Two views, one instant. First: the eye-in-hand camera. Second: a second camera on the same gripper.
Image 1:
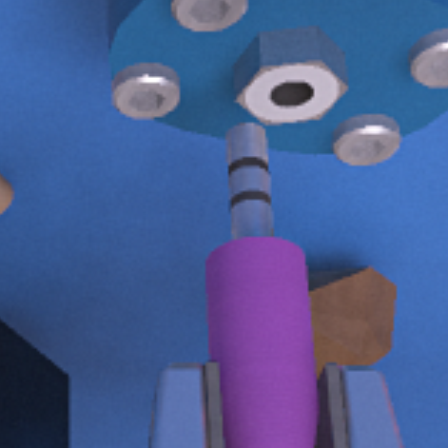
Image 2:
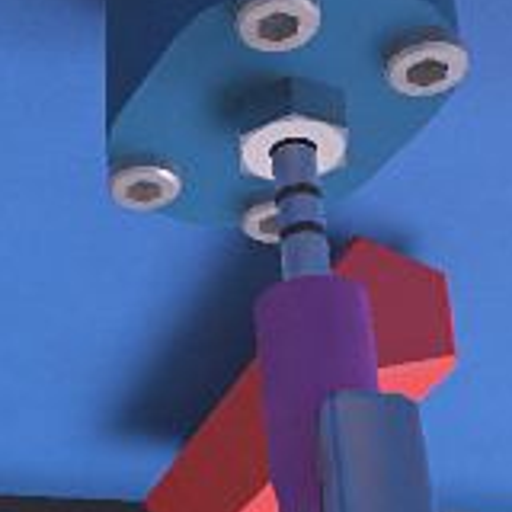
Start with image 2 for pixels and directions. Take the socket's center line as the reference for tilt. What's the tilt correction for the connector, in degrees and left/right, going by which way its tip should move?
2° right
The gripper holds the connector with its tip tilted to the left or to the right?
The tip is tilted to the left.
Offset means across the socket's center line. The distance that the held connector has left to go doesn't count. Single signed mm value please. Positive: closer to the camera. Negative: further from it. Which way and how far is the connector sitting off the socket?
4.3
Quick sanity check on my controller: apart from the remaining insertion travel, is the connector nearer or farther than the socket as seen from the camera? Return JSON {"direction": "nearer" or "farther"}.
{"direction": "nearer"}
